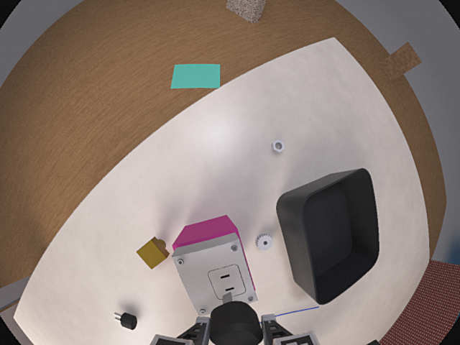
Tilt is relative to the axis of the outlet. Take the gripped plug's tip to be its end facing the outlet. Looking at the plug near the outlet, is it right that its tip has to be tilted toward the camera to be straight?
No
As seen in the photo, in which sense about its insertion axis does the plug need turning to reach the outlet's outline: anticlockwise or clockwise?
clockwise
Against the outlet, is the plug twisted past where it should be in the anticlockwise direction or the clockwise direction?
anticlockwise
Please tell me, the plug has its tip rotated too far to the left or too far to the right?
Too far to the right.
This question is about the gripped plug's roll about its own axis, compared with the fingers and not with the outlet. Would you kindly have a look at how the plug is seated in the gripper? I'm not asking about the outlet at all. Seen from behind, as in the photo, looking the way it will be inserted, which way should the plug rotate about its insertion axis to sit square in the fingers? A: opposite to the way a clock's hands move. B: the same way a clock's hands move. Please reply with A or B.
B
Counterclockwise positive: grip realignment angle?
-27.9°
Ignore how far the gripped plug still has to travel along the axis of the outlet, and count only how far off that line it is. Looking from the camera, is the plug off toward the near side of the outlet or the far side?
Far side
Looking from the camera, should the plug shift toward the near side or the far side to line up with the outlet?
Near side
